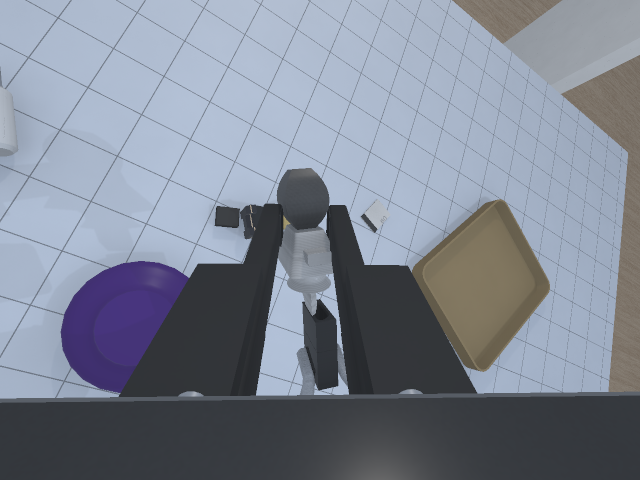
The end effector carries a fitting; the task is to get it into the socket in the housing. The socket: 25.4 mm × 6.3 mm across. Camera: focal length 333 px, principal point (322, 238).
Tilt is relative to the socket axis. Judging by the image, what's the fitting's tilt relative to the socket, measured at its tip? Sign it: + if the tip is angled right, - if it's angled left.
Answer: 2°
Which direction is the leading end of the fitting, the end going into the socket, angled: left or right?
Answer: right
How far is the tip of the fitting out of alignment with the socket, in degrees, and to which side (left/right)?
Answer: 2 degrees, right
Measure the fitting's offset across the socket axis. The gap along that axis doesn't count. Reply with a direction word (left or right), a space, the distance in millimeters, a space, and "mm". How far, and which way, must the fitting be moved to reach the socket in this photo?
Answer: right 4.0 mm
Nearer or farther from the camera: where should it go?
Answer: farther
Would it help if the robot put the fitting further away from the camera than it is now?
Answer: Yes
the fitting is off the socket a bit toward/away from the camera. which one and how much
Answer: toward, 4.7 mm
